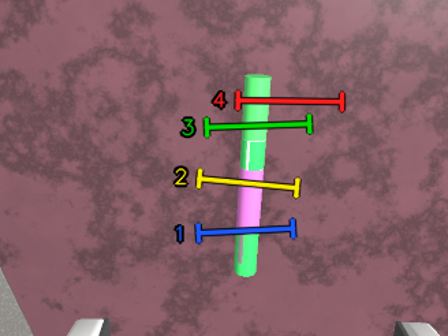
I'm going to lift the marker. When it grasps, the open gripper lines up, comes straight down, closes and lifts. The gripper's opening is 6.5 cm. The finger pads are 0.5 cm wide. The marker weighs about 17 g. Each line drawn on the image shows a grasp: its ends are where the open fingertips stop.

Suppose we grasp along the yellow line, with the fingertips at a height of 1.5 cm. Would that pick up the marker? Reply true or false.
false
